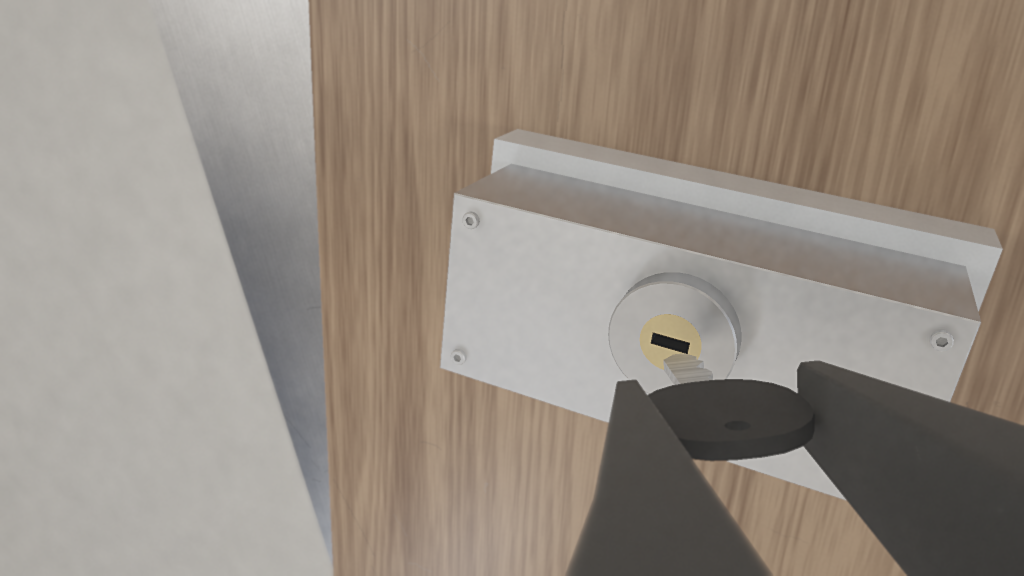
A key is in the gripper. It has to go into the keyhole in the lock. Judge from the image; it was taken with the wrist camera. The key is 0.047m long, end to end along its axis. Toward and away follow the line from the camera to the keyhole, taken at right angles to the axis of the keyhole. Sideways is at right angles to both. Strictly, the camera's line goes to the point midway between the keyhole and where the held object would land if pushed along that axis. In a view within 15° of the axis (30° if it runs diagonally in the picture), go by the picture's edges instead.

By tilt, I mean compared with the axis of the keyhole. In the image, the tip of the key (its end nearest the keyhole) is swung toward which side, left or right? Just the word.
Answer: left

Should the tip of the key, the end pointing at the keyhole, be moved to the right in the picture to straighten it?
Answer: Yes

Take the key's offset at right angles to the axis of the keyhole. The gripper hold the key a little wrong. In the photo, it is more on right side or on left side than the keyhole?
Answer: Right side

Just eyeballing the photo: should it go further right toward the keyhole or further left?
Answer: It should go further left.

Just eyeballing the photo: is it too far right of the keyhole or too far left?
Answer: It's too far right.

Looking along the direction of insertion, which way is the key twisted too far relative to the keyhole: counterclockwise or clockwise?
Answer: counterclockwise

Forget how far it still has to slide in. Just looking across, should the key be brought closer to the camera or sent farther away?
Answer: farther away

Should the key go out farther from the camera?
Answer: Yes

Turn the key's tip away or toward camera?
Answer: toward

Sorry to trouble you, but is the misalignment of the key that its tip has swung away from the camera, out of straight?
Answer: Yes

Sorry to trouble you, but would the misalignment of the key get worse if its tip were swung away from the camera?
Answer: Yes
